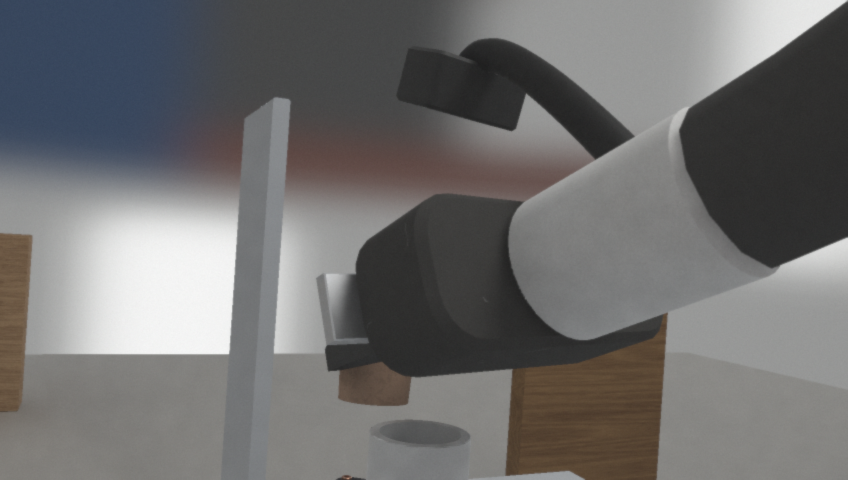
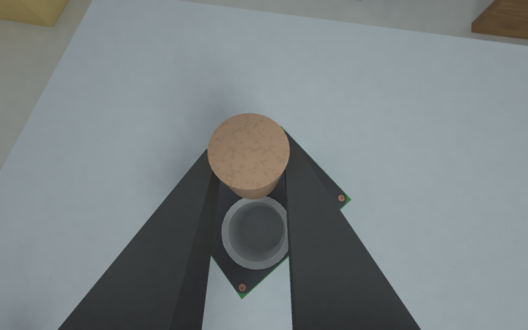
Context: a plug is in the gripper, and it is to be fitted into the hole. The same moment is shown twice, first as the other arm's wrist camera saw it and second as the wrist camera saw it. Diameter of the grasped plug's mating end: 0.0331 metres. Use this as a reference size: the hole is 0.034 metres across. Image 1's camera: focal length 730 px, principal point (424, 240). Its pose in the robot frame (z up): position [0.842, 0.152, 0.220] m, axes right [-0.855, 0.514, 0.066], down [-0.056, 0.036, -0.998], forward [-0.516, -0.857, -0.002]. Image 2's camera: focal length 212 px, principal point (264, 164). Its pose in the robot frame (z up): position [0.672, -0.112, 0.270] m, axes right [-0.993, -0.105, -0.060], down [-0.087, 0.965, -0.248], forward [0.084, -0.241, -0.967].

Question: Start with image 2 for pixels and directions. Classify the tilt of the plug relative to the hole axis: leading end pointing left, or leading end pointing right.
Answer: left
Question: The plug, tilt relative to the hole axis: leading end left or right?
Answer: left
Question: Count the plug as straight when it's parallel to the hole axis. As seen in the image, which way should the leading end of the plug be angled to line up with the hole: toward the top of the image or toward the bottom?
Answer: top
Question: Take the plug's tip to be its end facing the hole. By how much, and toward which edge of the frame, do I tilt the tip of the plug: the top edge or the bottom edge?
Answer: 3° toward the top edge
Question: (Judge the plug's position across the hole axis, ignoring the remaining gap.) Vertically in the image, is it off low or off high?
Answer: High
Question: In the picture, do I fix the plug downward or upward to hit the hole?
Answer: Fix it downward in the picture.
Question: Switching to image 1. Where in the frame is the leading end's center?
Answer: (373, 400)
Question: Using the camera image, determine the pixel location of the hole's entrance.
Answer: (420, 432)
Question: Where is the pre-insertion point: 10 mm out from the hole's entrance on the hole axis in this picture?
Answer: (421, 408)
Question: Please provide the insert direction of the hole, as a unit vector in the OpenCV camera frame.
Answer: [-0.07, 1.00, 0.00]
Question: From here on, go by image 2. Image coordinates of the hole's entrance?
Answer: (256, 230)
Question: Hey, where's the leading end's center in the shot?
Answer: (252, 173)
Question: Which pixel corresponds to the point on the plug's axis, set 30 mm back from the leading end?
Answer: (249, 156)
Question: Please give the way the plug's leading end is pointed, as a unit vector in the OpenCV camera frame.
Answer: [0.00, 0.30, 0.95]
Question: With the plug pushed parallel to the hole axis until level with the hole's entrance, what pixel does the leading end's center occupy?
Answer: (253, 175)
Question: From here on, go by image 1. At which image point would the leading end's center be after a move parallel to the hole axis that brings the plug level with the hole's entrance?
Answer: (372, 414)
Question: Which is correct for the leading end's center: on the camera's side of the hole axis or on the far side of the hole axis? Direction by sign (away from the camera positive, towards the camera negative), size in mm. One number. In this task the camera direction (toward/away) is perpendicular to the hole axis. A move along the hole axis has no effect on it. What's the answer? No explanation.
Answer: 25.9
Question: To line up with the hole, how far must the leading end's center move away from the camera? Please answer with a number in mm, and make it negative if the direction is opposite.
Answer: -25.9
